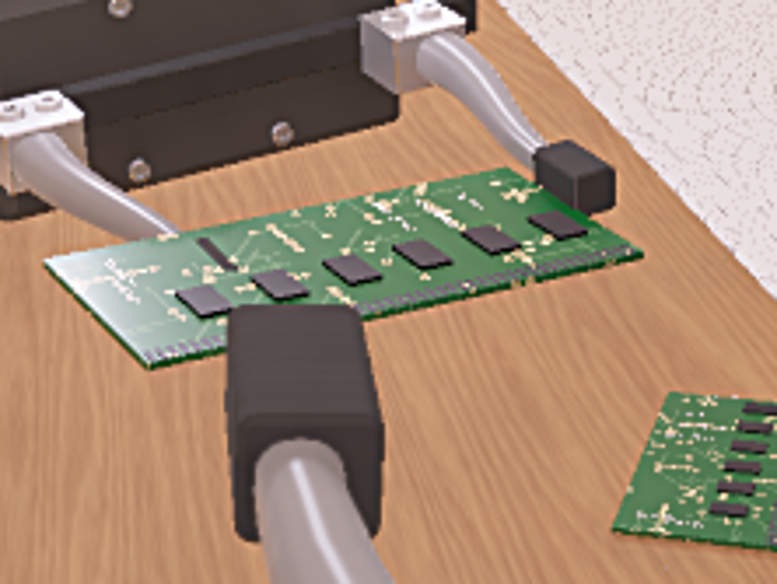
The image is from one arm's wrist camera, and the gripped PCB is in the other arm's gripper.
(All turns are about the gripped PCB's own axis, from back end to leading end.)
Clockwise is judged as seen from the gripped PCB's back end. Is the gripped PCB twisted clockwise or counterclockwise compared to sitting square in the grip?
Counterclockwise

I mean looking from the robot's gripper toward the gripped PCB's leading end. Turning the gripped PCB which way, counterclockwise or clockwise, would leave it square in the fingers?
Clockwise

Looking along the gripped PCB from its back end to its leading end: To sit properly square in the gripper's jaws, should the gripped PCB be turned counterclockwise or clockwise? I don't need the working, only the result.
Clockwise
